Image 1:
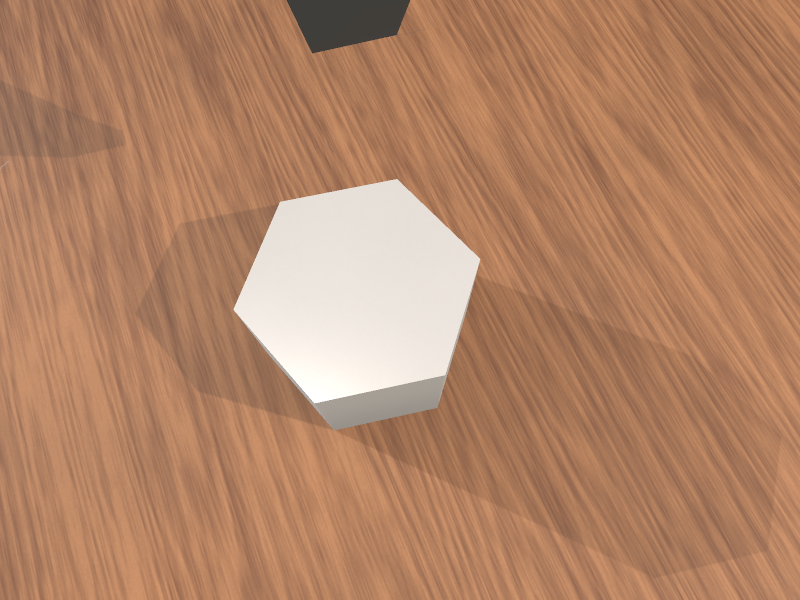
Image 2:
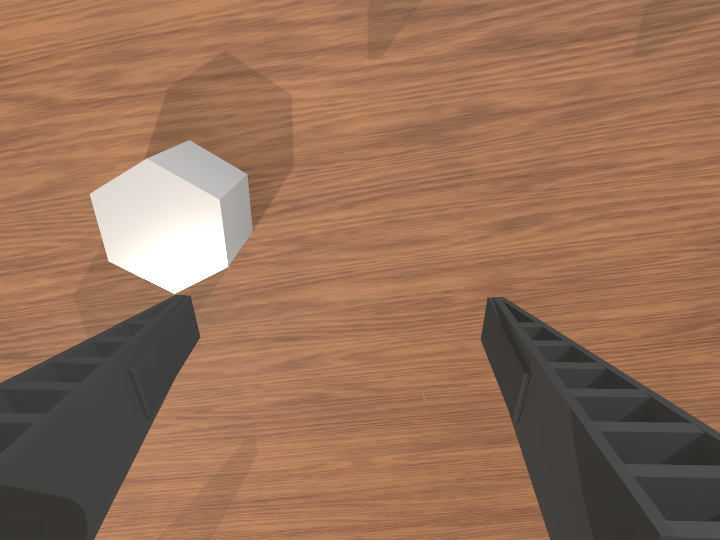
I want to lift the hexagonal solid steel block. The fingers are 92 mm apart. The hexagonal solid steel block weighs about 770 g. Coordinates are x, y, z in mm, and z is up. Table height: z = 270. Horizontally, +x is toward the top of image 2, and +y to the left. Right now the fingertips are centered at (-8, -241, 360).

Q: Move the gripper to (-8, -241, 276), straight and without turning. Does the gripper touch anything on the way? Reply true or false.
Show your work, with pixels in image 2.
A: Path of the gripper's tip: (338, 317) to (350, 223)
Height above the table: 90 mm to 6 mm
After 51 mm, a finger hits the hexagonal solid steel block at (224, 234).
Answer: true

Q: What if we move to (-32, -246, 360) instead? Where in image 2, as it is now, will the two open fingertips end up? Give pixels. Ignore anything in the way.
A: (224, 374) and (489, 377)

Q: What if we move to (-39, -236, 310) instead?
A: (241, 311) and (437, 313)

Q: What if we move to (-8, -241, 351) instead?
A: (208, 300) and (478, 302)

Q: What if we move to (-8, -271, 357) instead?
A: (292, 311) and (575, 314)

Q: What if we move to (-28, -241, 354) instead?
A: (213, 353) and (471, 356)

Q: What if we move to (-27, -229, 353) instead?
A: (180, 348) and (437, 350)

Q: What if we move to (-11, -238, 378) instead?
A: (165, 359) and (488, 362)

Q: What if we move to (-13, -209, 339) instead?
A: (136, 295) and (380, 296)
